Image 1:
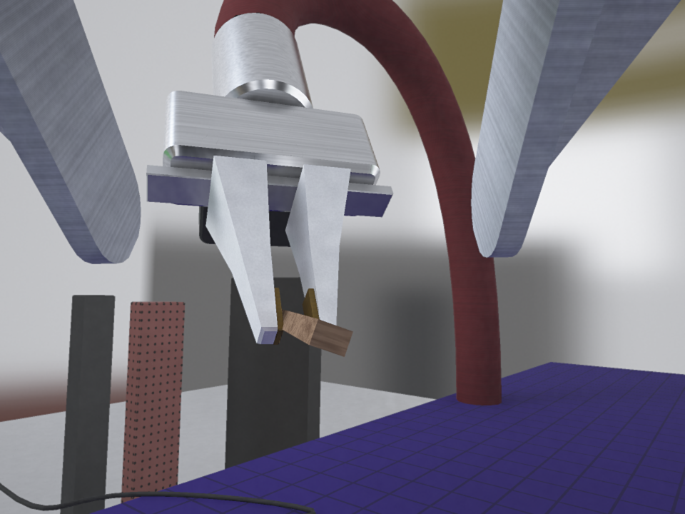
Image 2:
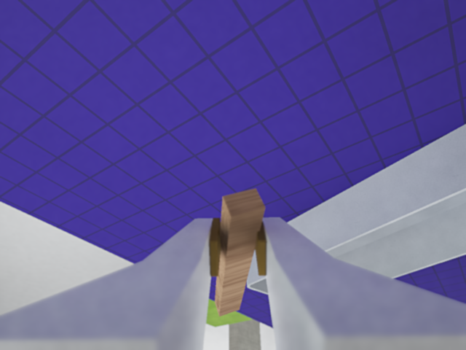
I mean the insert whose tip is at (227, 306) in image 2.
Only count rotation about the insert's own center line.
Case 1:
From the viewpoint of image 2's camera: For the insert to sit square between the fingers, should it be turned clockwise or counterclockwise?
clockwise
